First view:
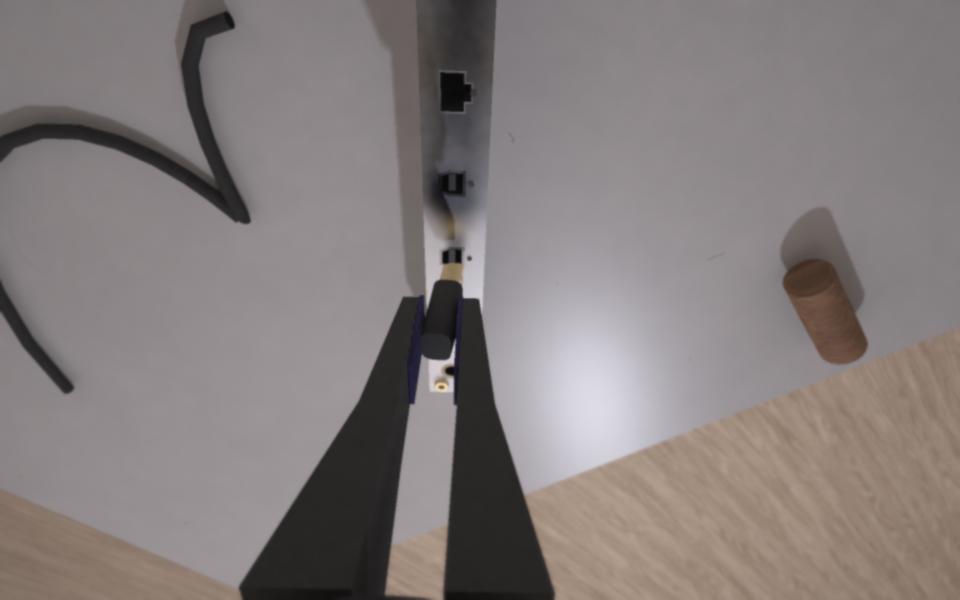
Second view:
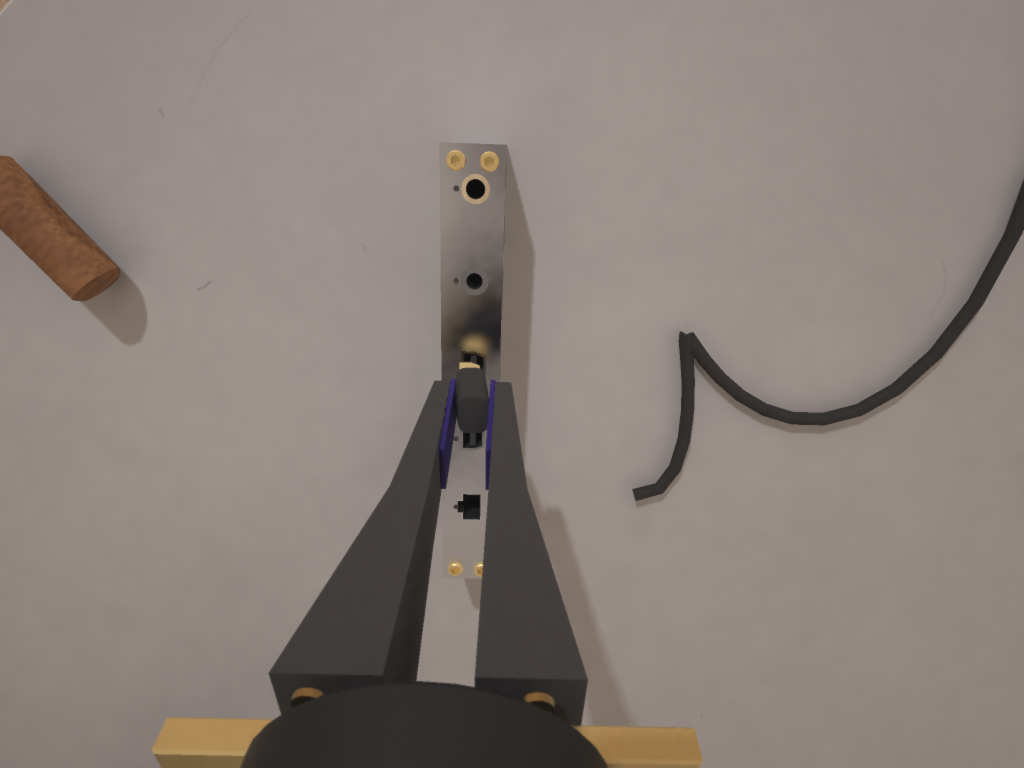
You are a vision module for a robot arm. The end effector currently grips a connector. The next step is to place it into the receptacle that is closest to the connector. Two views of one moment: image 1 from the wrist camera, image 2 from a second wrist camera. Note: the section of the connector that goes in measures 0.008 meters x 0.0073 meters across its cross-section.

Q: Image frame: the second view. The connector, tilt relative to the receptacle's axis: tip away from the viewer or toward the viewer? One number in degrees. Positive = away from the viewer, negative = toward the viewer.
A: 1
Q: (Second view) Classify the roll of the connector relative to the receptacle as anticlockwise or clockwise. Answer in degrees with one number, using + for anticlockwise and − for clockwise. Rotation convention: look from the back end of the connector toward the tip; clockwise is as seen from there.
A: 1
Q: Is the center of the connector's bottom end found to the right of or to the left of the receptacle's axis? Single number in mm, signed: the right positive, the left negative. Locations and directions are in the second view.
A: -1
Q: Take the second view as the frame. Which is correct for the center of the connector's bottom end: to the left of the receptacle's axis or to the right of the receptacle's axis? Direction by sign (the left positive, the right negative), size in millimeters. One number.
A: 1
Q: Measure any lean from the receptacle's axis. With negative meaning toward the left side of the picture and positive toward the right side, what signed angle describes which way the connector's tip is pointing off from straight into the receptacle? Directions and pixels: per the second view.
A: -6°
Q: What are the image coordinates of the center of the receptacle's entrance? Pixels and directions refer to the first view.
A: (452, 257)
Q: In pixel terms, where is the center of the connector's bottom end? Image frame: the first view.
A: (453, 271)
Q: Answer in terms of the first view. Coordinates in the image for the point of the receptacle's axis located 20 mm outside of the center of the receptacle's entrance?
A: (449, 292)
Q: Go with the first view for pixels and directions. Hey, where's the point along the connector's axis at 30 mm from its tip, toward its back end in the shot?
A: (440, 329)
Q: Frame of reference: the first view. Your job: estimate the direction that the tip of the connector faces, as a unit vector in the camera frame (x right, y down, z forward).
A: [0.11, -0.66, 0.74]
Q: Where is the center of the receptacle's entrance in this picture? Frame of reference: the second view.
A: (473, 364)
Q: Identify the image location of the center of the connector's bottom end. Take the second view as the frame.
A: (469, 372)
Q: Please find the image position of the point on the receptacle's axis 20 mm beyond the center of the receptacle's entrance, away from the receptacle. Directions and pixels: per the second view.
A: (469, 383)
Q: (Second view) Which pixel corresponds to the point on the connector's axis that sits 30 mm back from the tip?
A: (472, 404)
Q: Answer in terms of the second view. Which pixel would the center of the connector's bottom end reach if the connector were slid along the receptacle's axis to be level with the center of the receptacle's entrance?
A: (470, 364)
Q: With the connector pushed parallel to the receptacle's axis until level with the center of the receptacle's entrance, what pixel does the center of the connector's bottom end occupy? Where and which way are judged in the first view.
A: (454, 257)
